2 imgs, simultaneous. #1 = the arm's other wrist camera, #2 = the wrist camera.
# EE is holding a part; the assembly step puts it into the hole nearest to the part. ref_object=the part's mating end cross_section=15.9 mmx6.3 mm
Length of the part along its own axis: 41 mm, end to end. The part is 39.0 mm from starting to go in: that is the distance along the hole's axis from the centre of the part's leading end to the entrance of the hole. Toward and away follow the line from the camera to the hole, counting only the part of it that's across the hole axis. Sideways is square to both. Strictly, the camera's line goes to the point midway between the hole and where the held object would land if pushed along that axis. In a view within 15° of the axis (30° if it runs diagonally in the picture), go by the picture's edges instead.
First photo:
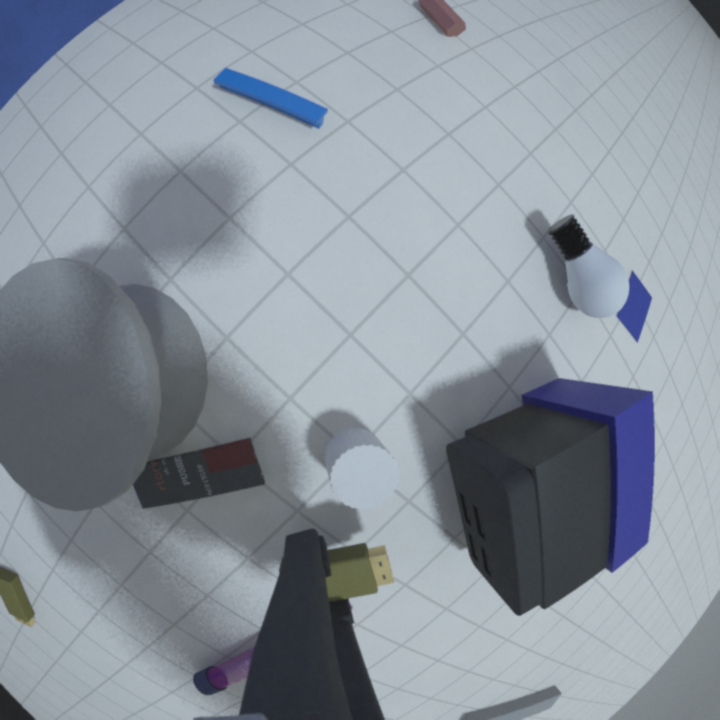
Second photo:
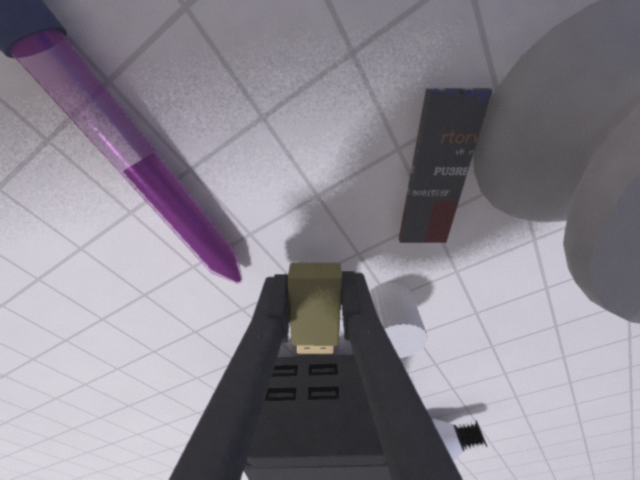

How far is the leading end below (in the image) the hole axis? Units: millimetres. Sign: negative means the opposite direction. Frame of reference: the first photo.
1.5
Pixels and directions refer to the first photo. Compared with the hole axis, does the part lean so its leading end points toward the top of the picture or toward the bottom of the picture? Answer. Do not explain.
down
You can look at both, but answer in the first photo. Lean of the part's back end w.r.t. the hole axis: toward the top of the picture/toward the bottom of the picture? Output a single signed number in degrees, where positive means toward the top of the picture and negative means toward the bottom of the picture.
7
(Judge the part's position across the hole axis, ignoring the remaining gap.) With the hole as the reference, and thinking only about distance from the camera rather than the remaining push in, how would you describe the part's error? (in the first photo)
Further from the camera than the target
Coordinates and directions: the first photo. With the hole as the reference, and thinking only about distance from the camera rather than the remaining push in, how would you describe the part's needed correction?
Closer to the camera
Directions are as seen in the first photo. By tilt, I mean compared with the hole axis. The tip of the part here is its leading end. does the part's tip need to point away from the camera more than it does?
yes
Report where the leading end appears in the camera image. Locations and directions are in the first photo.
[390, 564]
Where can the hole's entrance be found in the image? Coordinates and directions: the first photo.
[479, 522]
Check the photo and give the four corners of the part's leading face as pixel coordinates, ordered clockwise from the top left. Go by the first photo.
[385, 544], [392, 573], [394, 583], [386, 553]
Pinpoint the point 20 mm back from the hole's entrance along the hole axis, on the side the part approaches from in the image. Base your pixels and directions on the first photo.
[434, 542]
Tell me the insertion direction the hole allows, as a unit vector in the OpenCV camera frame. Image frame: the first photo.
[0.94, -0.29, 0.15]
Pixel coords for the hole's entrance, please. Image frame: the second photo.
[323, 393]
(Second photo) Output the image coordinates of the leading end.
[315, 347]
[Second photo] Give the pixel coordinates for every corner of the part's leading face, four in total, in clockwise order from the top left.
[297, 342], [332, 342], [333, 353], [297, 353]
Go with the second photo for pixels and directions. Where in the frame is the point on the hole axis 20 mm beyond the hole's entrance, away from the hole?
[321, 371]
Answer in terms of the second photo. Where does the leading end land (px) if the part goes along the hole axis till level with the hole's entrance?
[319, 393]
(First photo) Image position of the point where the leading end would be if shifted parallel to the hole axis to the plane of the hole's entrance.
[479, 526]
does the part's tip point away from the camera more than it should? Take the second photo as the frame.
no
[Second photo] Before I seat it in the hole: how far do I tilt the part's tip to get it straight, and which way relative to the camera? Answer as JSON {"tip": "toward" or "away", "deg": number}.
{"tip": "away", "deg": 7}
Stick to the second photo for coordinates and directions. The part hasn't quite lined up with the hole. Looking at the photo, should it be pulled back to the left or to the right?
It should be pulled back to the right.
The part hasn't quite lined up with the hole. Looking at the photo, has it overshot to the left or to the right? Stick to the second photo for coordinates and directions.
It has overshot to the left.
